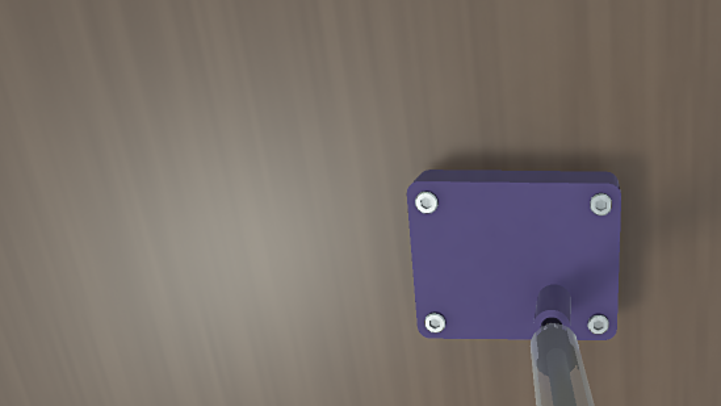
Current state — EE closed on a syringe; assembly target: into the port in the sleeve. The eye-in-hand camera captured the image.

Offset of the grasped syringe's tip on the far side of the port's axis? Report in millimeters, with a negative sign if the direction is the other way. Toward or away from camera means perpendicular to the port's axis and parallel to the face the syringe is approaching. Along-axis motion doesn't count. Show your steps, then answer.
Tip at (551, 329), port at (551, 327)
Gap along the axis ≈ 4.9 mm
Pushed straight in, it lands at (551, 322)
Its miss has a component of 5.1 px closer to the camera
Scale that way ≈ 3.52 px/mm
Offset = 5.1 / 3.52 = 1.4 mm
Answer: -1.4
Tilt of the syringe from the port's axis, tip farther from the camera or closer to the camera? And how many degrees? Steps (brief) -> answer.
Tip at (551, 329)
30 mm back along its center line: (559, 376)
If it were straight, that would be at (545, 382)
The difference has a component of 7.0 px closer to the camera
At about 4.09 px/mm, that's 7.0 / 4.09 = 1.7 mm
Its back end leans asin(1.7 / 30) = 3° that way, so its tip points farther from the camera
Answer: farther, 3 deg
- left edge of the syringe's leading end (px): (543, 329)
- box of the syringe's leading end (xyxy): [544, 322, 558, 336]
